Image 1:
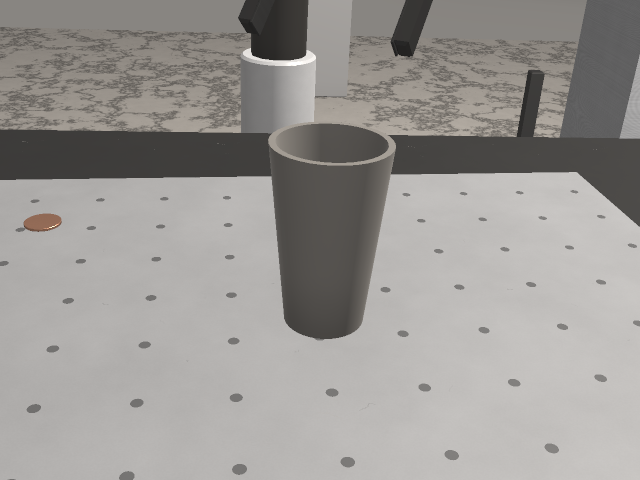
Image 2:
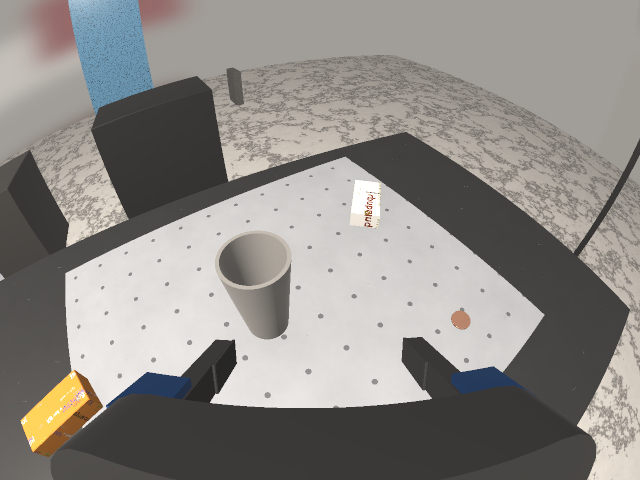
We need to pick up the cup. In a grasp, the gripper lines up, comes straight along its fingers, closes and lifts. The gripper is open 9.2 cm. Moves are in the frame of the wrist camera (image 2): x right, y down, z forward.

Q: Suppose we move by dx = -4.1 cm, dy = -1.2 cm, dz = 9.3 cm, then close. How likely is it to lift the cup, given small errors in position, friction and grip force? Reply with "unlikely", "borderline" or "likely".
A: borderline

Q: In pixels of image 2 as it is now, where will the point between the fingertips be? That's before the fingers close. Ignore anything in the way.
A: (270, 298)

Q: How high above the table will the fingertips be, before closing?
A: 7.1 cm
